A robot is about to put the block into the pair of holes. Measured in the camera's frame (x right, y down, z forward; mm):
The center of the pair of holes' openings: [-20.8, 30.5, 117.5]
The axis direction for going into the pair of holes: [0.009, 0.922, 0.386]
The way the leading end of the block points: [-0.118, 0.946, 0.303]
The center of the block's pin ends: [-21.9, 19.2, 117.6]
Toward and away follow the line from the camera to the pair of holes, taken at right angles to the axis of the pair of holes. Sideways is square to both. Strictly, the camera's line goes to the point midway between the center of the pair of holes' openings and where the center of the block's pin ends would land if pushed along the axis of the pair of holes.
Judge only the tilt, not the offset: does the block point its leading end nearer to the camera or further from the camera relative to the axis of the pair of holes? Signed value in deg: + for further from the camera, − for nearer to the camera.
-3
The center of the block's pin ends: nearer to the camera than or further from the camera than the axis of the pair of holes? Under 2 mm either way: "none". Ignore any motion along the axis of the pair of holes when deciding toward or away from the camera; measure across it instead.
further
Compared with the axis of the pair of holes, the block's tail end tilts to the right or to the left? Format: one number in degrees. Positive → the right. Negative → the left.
8
